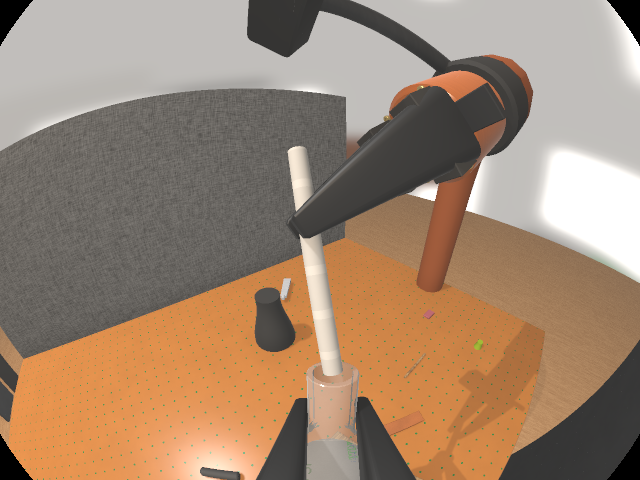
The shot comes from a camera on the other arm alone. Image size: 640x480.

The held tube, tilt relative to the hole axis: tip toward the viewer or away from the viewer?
toward
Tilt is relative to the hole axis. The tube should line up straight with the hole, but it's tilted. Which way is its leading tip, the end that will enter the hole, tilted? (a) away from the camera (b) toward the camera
b
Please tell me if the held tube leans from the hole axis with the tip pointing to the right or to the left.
right
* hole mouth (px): [333, 372]
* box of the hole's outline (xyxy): [312, 362, 353, 383]
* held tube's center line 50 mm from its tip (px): [312, 250]
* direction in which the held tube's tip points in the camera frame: [0.16, 0.98, -0.10]
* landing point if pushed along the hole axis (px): [333, 374]
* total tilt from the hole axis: 10 deg
